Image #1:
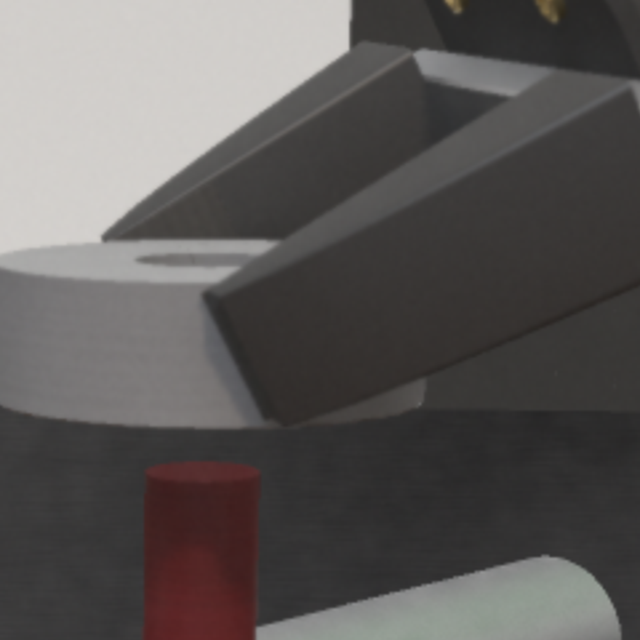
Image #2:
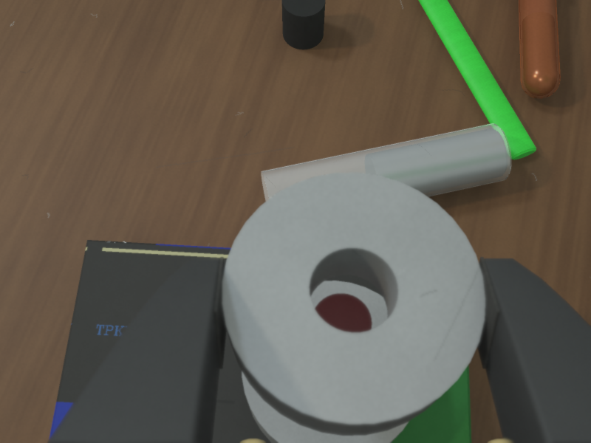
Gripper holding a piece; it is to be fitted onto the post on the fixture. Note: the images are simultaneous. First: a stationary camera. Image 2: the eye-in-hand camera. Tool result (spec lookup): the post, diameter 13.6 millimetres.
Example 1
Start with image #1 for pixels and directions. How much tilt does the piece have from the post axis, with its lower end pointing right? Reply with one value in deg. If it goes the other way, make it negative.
0
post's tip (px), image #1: (202, 471)
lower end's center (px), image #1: (205, 397)
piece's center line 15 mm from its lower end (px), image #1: (208, 267)
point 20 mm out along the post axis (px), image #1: (205, 300)
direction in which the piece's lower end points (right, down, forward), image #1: [0.01, 0.96, 0.29]
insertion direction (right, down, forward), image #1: [0.01, 0.95, 0.31]
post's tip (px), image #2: (341, 322)
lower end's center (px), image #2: (347, 312)
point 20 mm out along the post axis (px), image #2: (347, 293)
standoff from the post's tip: 8.7 mm
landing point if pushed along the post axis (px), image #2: (344, 324)
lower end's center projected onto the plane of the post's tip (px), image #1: (204, 470)
